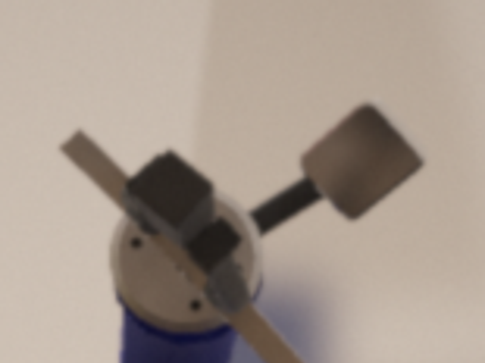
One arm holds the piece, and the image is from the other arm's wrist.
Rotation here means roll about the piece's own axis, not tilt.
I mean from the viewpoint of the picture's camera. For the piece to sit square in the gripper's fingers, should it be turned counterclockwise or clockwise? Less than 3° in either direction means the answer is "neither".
clockwise
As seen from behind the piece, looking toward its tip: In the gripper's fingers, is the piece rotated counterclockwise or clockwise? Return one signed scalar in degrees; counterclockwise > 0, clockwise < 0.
-6
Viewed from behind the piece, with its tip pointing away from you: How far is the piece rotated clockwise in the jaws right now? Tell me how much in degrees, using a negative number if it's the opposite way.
6
